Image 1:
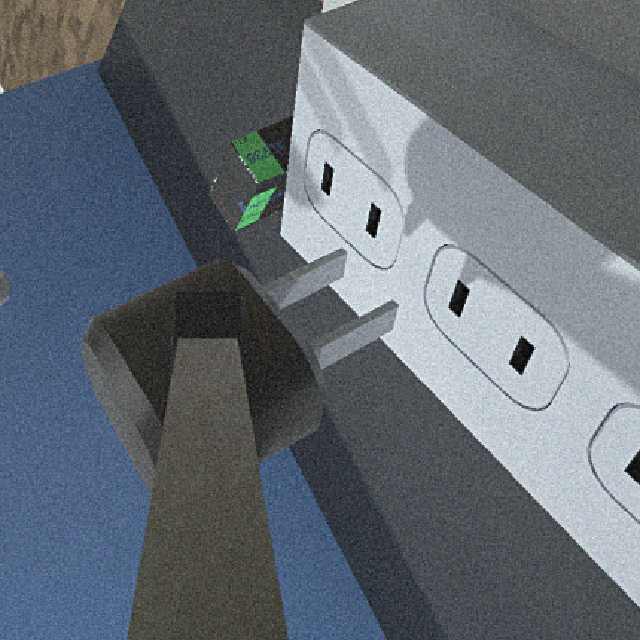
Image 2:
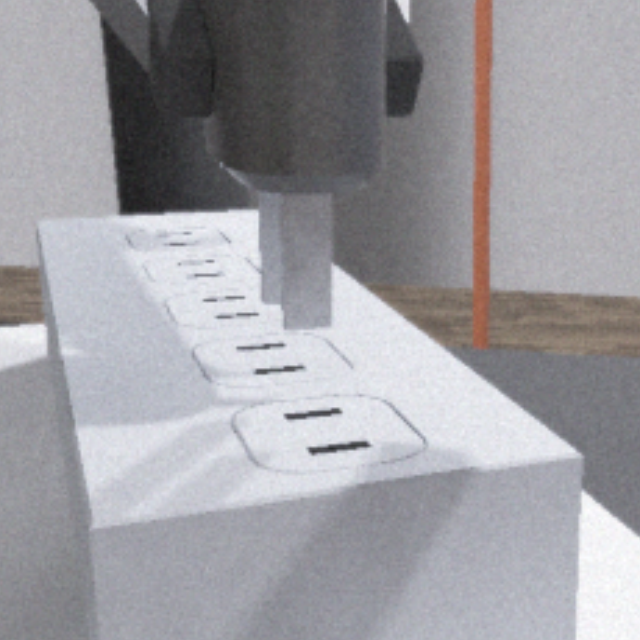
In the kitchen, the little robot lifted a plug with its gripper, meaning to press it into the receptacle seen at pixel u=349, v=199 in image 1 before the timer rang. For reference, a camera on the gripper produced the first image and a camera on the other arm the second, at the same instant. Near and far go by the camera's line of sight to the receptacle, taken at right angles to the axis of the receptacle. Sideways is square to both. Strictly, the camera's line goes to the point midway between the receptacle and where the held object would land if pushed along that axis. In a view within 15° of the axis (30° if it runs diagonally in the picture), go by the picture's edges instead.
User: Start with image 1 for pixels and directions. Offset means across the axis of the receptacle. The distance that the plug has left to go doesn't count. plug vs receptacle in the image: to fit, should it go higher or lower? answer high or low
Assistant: high
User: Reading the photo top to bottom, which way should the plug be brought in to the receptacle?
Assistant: Toward the top
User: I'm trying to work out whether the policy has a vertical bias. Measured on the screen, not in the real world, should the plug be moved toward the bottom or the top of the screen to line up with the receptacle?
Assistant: Top
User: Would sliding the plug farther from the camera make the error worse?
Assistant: No
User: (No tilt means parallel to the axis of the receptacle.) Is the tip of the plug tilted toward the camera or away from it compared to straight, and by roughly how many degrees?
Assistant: Toward the camera, 2°
